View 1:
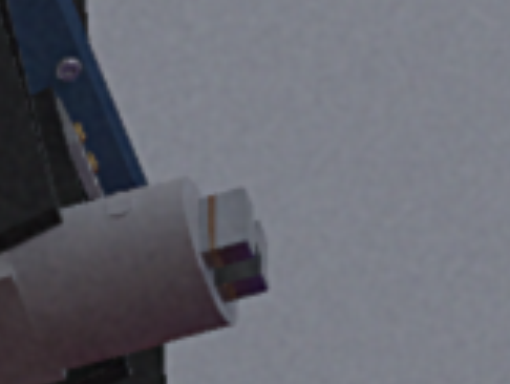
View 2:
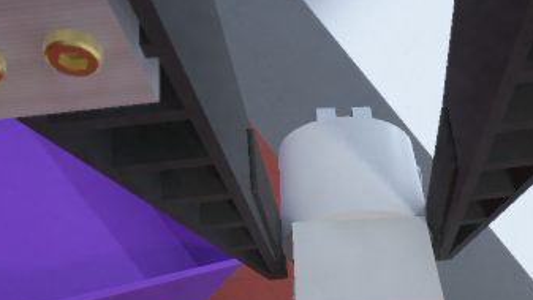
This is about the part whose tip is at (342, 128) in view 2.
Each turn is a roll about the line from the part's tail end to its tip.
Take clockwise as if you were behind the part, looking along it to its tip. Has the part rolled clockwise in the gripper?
Yes

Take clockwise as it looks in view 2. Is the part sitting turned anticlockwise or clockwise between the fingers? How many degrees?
5 degrees clockwise
